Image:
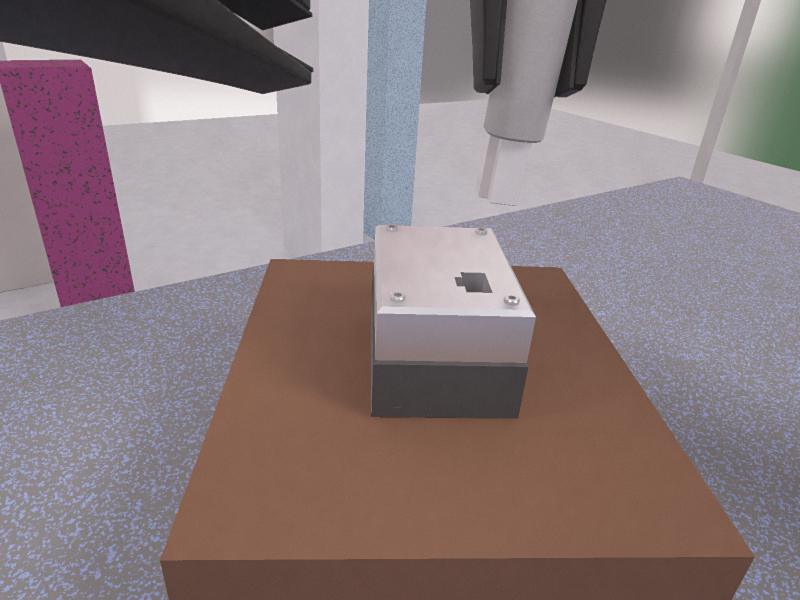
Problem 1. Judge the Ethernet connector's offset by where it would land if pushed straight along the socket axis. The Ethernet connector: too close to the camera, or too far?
Too close

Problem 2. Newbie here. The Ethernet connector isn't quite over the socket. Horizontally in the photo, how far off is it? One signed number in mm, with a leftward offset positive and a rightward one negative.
-2.9 mm

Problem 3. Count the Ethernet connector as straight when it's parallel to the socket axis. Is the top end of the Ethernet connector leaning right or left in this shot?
Right.
